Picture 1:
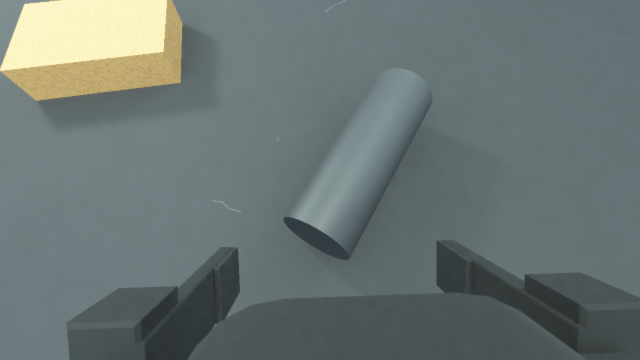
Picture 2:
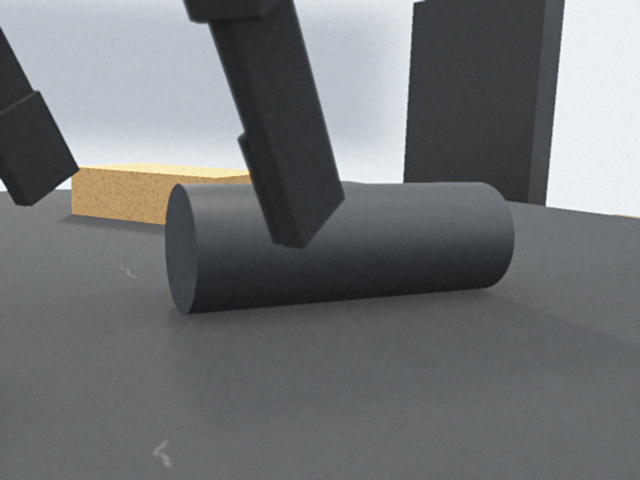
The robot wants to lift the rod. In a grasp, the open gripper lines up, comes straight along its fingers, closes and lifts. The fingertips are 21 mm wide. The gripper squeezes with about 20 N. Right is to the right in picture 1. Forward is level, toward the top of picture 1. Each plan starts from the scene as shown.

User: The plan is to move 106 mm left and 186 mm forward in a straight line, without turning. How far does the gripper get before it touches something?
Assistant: About 52 mm

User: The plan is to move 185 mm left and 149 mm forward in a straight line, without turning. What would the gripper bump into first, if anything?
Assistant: The rod

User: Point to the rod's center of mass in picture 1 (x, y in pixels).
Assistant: (364, 157)

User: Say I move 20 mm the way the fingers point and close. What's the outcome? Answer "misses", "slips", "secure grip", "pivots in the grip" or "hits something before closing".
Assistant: slips

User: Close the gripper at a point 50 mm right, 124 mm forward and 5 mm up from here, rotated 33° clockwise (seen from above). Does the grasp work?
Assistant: No.

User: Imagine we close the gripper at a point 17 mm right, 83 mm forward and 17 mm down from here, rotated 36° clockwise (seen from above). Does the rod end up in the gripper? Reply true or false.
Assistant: true

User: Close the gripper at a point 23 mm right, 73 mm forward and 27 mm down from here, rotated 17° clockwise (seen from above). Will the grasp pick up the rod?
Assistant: Yes.

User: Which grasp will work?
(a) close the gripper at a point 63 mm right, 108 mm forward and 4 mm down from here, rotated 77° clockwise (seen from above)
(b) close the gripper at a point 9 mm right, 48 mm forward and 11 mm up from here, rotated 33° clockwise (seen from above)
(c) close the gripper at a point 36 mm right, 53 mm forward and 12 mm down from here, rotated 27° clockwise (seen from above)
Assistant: (c)

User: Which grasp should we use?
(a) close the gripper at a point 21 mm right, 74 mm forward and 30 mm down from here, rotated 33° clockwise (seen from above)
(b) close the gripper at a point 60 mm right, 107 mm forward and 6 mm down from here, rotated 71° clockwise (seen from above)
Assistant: (a)

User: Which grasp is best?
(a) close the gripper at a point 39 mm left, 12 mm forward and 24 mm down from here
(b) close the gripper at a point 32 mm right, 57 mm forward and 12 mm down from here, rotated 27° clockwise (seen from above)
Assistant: (b)

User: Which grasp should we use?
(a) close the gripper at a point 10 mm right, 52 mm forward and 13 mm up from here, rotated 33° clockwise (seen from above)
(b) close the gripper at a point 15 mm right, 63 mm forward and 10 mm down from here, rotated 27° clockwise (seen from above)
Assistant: (b)

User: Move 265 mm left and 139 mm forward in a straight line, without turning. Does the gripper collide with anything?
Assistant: Yes
